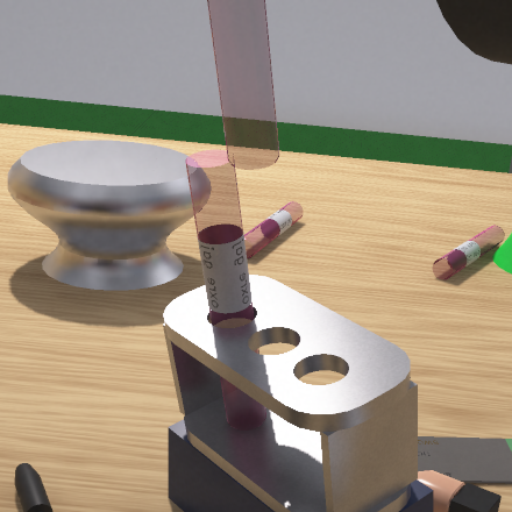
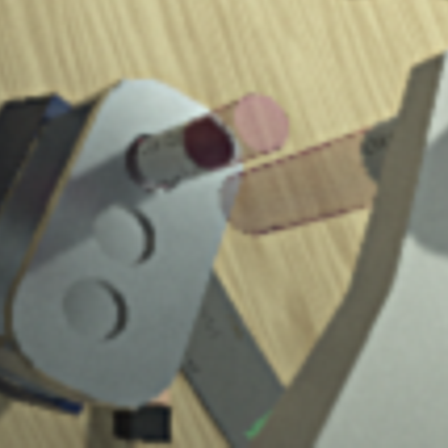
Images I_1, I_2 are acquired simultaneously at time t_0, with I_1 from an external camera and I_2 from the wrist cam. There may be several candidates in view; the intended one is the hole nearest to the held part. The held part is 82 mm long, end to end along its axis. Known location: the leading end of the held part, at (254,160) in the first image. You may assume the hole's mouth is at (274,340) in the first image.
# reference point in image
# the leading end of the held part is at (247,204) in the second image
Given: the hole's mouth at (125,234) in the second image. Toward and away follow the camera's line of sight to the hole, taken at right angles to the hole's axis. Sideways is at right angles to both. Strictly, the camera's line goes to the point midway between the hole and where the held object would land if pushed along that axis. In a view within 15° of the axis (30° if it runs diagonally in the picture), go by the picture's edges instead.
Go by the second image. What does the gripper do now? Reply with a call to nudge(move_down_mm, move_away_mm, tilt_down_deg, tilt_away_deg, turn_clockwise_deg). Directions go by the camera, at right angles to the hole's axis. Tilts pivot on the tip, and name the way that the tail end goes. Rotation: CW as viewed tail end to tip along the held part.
nudge(-0.1, 0.1, 0, 0, 0)
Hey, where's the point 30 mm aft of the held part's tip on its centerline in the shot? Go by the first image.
(239,25)
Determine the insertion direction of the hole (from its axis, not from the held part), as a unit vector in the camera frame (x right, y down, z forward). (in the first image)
[0.06, 0.80, 0.60]
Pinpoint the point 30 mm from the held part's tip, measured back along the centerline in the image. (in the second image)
(349,173)
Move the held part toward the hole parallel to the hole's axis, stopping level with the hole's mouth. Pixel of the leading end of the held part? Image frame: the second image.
(125,234)
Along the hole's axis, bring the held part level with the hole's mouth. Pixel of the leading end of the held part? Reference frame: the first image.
(274,340)
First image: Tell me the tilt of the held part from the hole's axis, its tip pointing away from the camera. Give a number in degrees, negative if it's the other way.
0
